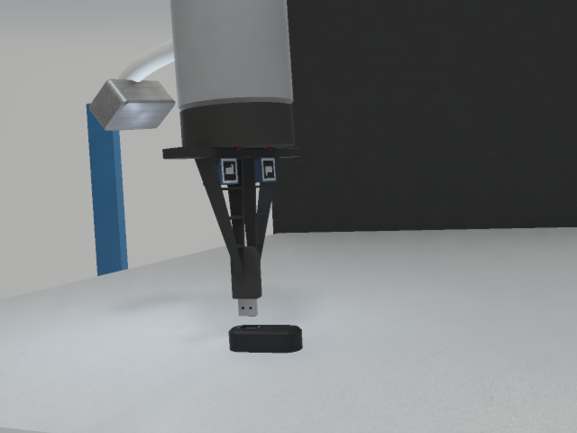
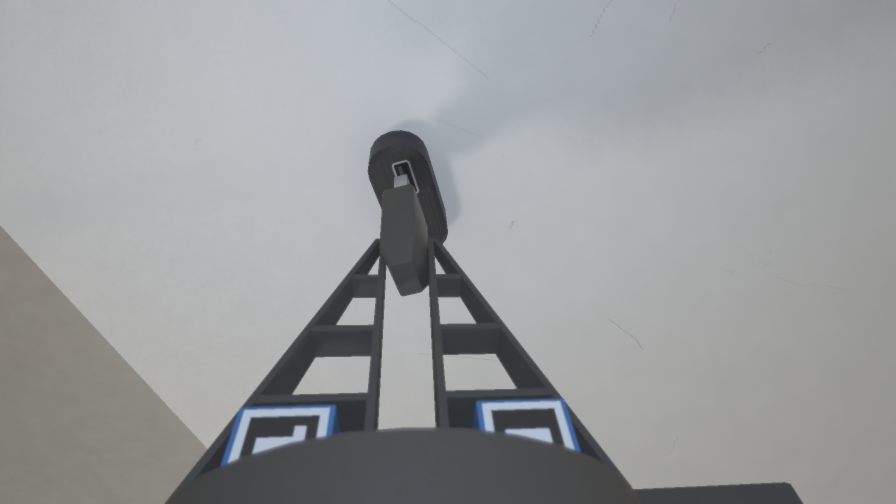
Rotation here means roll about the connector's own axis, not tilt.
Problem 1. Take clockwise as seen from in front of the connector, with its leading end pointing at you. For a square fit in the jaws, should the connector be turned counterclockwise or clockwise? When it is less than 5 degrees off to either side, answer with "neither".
Counterclockwise
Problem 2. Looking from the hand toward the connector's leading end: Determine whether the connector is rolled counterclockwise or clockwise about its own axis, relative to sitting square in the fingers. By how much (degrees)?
Counterclockwise, 17 degrees
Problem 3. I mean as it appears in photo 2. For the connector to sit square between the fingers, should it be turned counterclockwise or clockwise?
Clockwise
